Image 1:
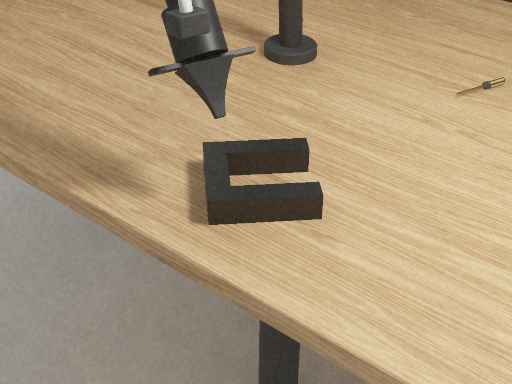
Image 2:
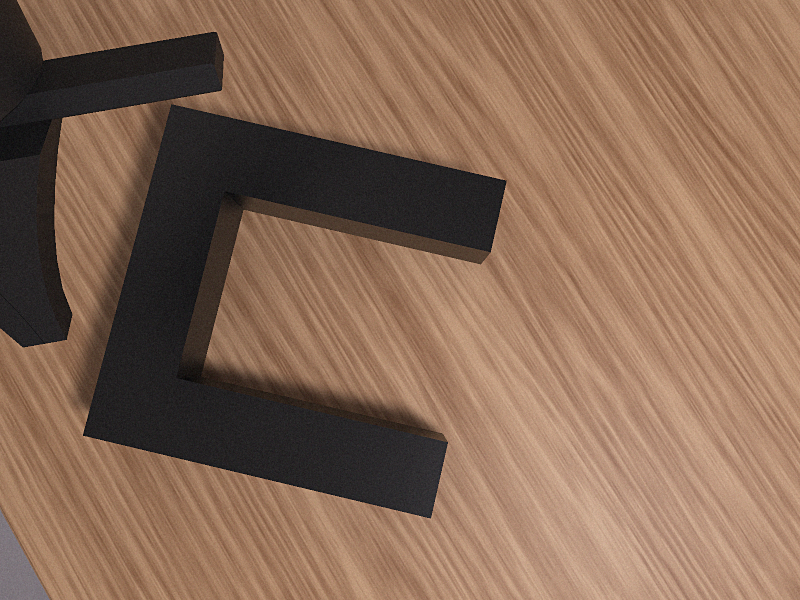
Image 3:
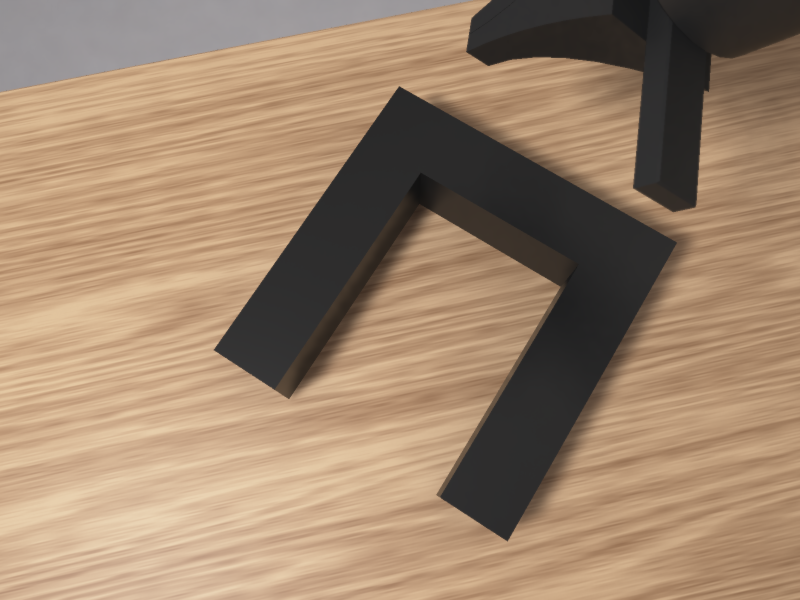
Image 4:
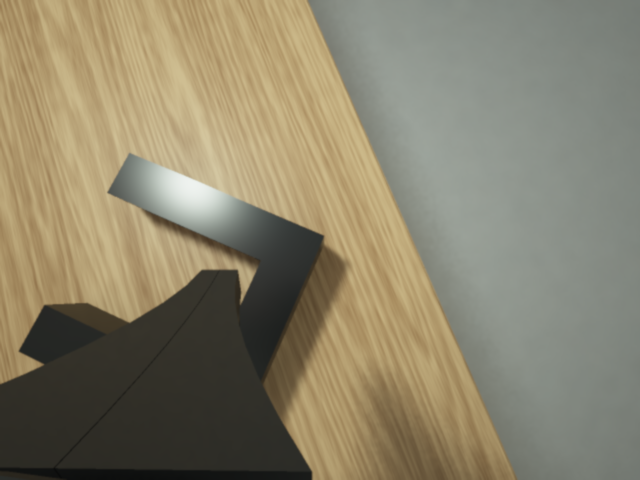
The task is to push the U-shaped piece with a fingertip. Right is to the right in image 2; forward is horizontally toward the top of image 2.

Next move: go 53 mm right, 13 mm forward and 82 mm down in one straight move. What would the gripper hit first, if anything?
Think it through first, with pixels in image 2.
Path of the gripper's tip: (49, 333) to (294, 307)
Height above the table: 122 mm to 40 mm
Nothing is in the way.
Answer: Nothing
